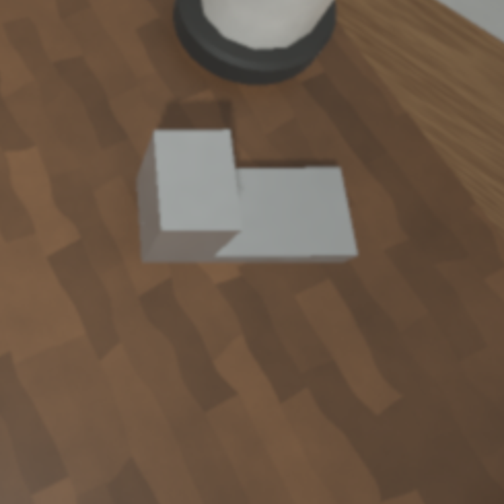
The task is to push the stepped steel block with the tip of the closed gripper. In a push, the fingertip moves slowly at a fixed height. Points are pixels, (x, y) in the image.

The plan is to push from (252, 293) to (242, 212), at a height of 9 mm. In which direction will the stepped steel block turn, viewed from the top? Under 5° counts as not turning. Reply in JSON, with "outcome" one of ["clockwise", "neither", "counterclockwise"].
{"outcome": "counterclockwise"}
